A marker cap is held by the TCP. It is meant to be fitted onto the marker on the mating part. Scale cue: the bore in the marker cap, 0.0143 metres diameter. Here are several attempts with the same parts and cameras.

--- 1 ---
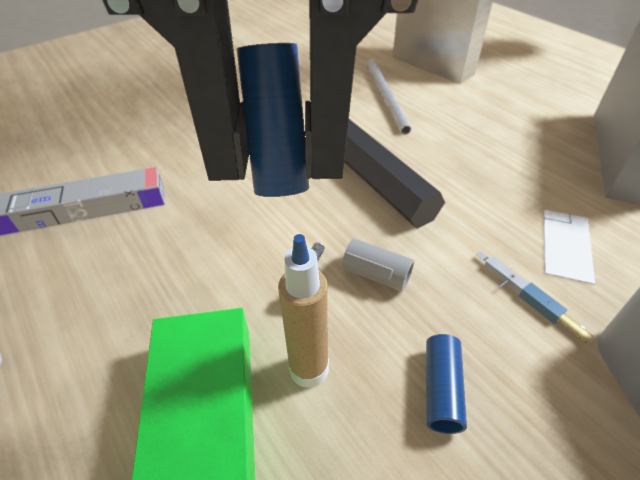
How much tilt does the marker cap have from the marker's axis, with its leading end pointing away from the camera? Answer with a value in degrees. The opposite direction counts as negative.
-28.9
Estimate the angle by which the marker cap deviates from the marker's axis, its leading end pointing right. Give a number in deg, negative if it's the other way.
+0.4
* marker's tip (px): [299, 238]

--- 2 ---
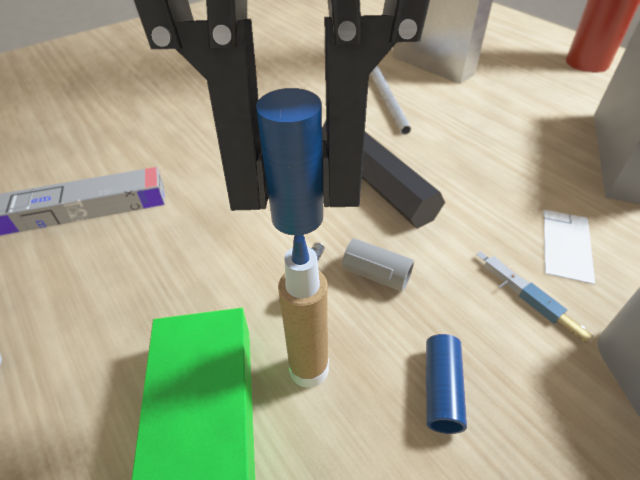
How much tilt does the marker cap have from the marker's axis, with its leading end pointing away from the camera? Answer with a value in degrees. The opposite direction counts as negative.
0.0
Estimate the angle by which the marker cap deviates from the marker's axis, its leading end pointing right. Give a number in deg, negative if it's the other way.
0.0
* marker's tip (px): [299, 238]

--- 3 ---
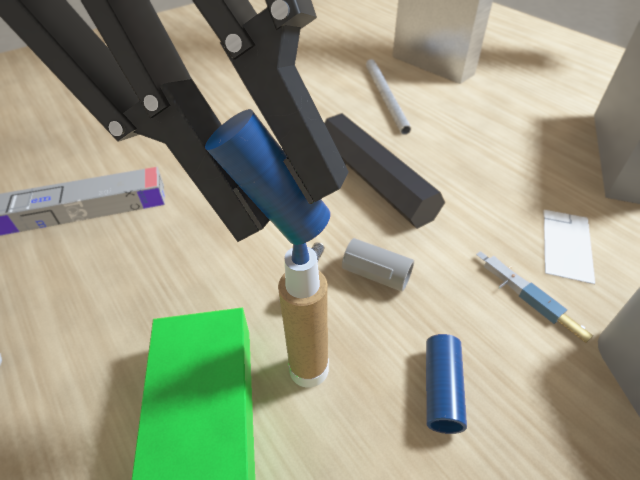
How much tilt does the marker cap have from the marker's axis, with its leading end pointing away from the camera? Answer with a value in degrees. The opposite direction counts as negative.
-9.4
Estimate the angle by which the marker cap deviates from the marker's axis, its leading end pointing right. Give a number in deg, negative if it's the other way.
+31.1
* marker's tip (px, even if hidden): [299, 238]

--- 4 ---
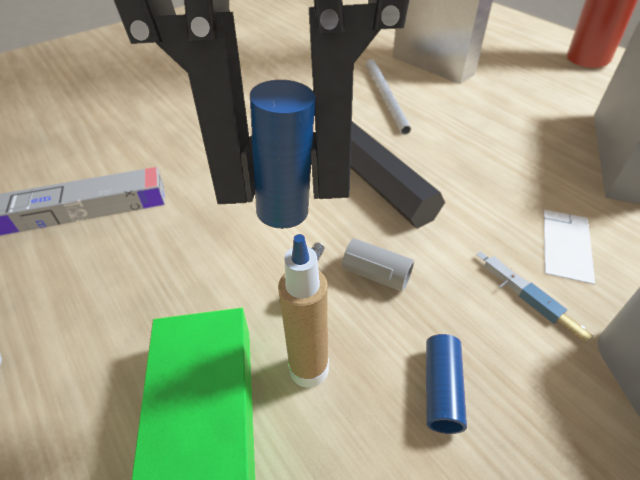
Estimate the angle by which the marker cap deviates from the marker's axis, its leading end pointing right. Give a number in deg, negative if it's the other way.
-4.6
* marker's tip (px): [299, 238]

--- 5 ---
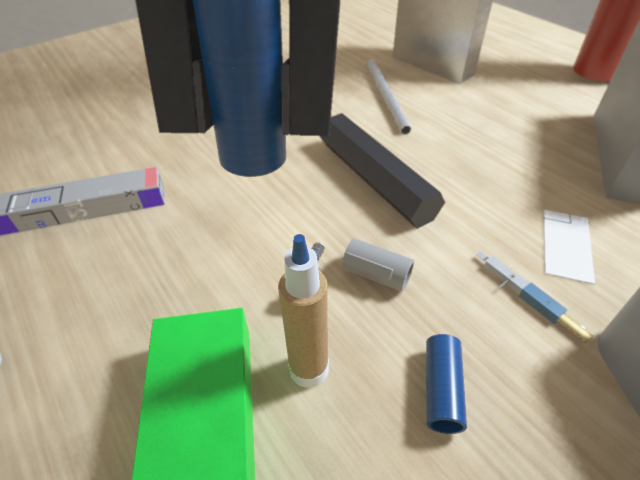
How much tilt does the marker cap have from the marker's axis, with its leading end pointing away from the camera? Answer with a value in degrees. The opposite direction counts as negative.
-2.1
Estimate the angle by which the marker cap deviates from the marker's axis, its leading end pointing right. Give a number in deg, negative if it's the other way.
-2.5
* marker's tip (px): [299, 238]

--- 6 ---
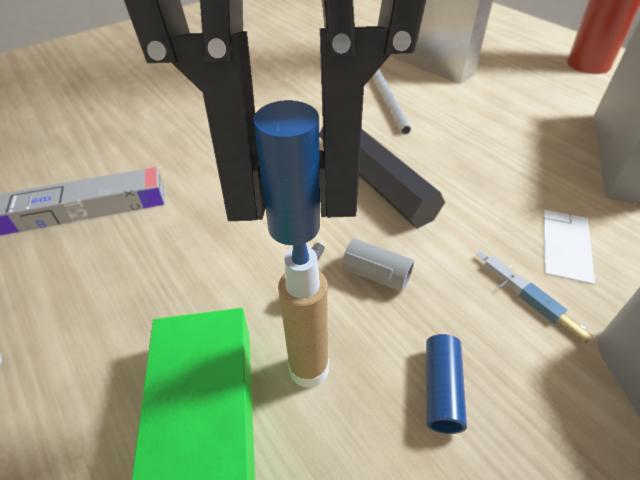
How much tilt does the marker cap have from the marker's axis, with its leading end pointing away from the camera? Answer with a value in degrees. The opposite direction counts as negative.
+0.9
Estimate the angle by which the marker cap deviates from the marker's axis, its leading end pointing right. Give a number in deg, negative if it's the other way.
-0.7
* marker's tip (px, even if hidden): [299, 238]

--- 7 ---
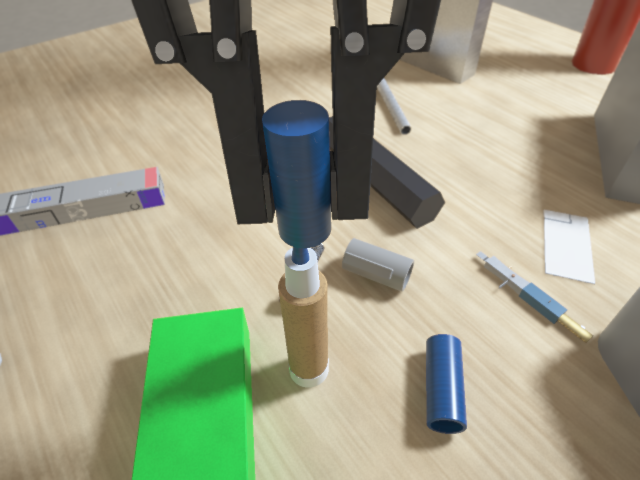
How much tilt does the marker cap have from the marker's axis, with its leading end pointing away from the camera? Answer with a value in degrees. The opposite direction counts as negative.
-0.1
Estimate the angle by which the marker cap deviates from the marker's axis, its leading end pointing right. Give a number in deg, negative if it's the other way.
+0.9
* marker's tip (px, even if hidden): [299, 238]

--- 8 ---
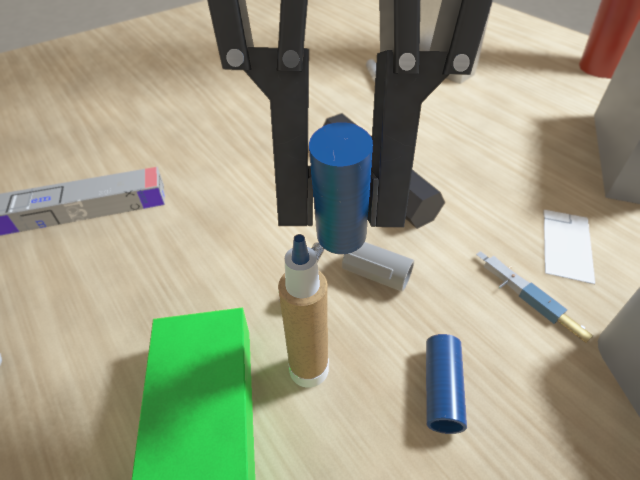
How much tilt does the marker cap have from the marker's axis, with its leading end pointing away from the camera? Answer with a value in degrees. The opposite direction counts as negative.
+7.4
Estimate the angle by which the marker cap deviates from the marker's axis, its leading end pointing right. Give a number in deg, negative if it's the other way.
+1.7
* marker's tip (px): [299, 238]
